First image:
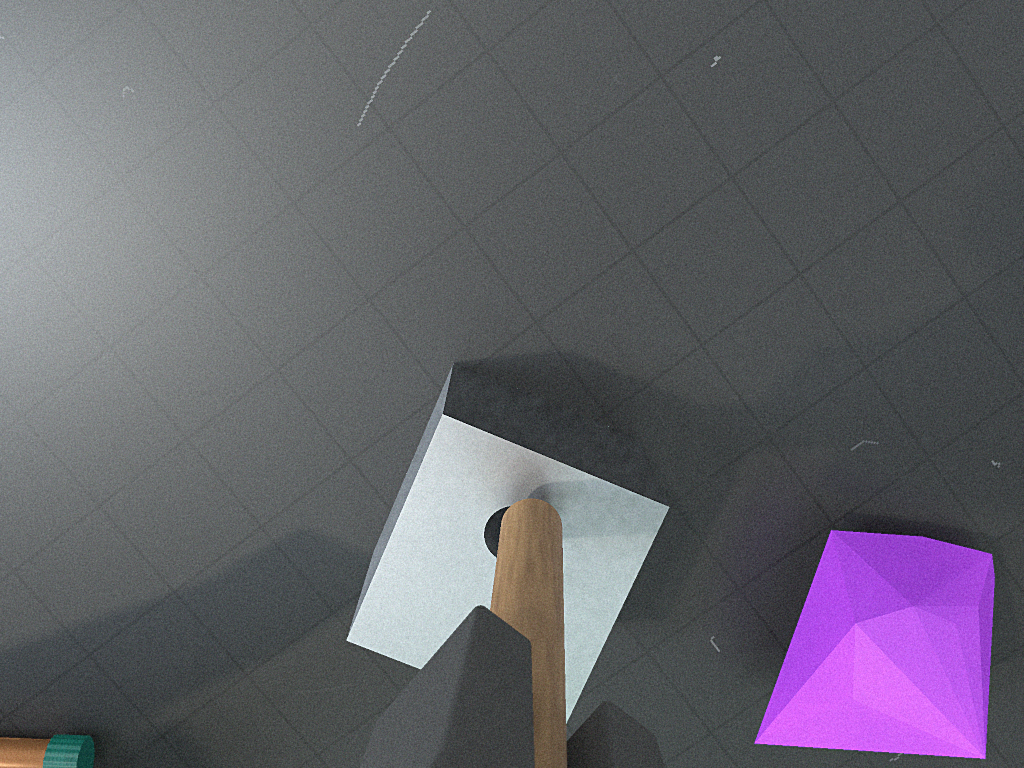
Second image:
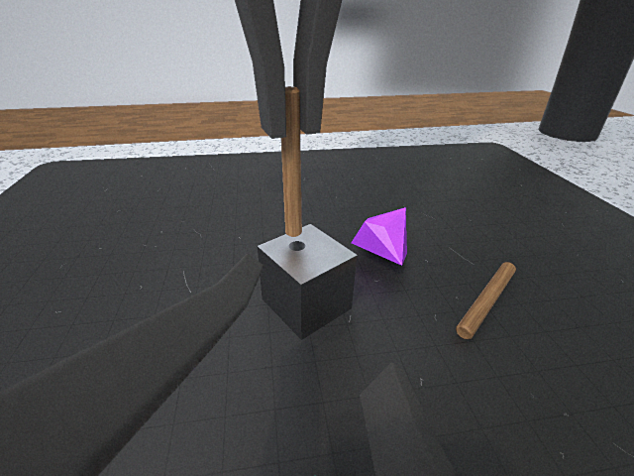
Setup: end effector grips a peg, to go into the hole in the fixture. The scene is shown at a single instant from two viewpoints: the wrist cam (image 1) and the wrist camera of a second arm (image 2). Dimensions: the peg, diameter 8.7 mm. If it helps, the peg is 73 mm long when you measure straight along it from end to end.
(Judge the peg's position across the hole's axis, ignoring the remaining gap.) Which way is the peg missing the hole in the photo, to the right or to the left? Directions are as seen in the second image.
It's missing it to the left.
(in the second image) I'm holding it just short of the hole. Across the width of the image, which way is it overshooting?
To the left.
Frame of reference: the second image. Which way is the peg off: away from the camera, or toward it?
away
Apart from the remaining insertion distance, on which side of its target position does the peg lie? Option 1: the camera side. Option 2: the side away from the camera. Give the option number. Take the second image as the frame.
2
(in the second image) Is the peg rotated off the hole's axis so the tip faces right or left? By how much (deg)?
Right, 1 degree
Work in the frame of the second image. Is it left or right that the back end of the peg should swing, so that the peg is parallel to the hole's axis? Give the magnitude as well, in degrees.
Right, 1 degree
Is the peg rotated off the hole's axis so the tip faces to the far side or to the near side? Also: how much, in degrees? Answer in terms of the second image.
Far side, 3 degrees
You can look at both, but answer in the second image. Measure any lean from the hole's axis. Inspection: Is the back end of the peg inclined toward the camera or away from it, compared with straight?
The back end is inclined 3° toward the camera.
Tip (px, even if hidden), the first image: (531, 525)
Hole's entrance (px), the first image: (514, 534)
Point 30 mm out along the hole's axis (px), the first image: (516, 618)
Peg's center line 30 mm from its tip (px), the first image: (526, 614)
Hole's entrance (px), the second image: (297, 245)
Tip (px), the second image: (293, 233)
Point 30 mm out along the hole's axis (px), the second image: (296, 195)
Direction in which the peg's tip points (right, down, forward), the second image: [0.00, 0.82, 0.58]
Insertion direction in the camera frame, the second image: [-0.01, 0.84, 0.54]
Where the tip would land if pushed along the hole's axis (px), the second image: (293, 241)
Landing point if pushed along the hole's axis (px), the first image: (530, 512)
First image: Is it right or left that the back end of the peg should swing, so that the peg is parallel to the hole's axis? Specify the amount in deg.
Right, 3 degrees
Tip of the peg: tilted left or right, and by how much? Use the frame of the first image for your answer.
Right by 3°
